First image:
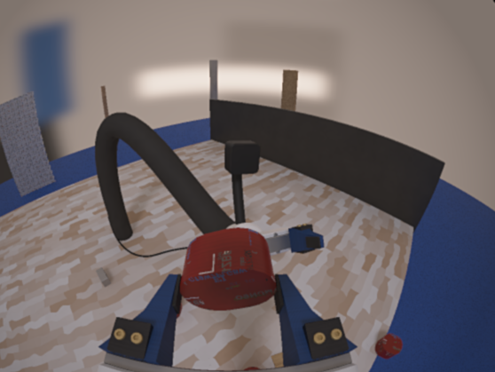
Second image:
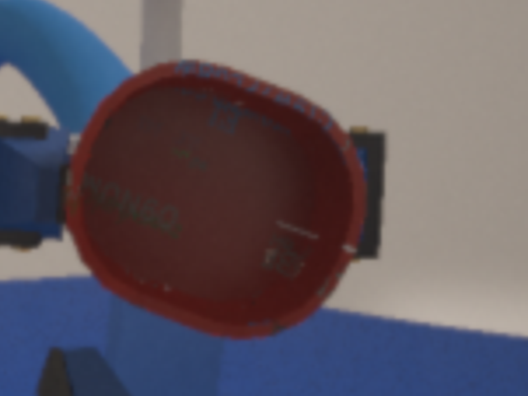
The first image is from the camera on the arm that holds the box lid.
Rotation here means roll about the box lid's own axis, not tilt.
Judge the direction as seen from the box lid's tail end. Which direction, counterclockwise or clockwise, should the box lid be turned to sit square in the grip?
clockwise
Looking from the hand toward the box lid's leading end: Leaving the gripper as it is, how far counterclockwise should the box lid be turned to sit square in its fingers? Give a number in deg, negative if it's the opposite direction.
-18
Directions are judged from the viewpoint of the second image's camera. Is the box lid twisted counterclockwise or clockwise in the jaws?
clockwise
